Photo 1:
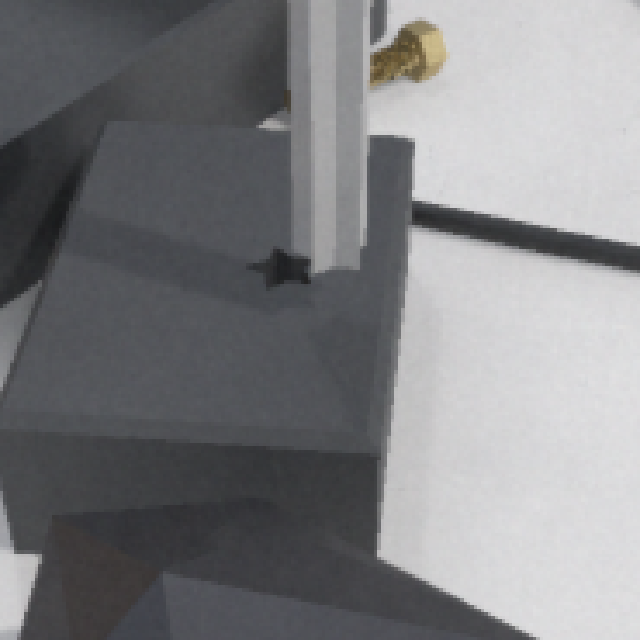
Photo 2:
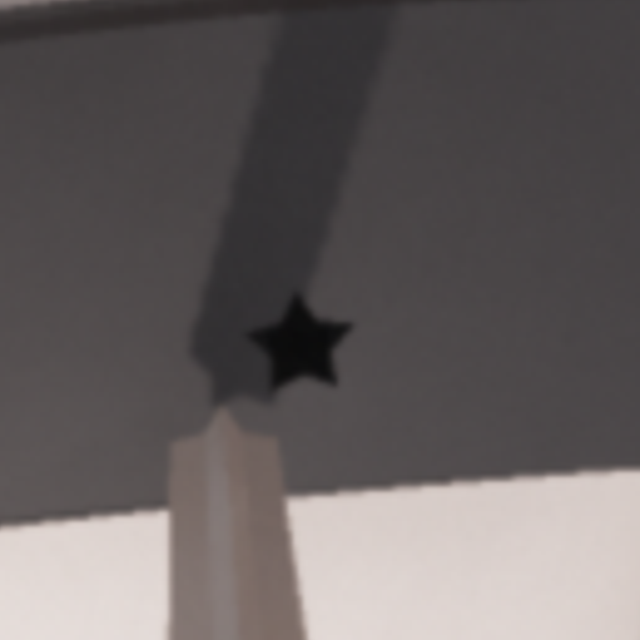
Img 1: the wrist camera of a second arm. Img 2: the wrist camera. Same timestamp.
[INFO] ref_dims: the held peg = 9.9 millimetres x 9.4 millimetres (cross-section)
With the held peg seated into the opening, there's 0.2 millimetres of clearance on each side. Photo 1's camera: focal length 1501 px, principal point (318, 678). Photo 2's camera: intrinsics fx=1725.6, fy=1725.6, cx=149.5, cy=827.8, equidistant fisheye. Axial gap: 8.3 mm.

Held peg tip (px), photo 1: (331, 255)
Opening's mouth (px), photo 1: (283, 268)
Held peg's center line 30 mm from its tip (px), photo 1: (331, 38)
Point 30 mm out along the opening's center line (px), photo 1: (279, 65)
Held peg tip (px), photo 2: (224, 455)
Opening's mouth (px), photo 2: (300, 345)
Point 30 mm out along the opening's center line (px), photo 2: (328, 445)
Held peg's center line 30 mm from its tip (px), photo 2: (232, 581)
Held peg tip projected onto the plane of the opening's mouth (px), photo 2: (221, 427)
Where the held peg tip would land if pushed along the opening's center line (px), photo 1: (330, 307)
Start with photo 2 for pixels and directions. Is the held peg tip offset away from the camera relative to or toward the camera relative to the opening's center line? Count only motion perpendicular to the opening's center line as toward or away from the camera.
Away
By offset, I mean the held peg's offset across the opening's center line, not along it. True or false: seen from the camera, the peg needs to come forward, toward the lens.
True
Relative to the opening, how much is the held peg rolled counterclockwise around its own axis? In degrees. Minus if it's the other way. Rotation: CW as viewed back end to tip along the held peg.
-3
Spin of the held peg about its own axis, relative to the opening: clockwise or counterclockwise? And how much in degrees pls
Clockwise, 3°
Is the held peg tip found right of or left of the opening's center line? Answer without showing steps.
Left
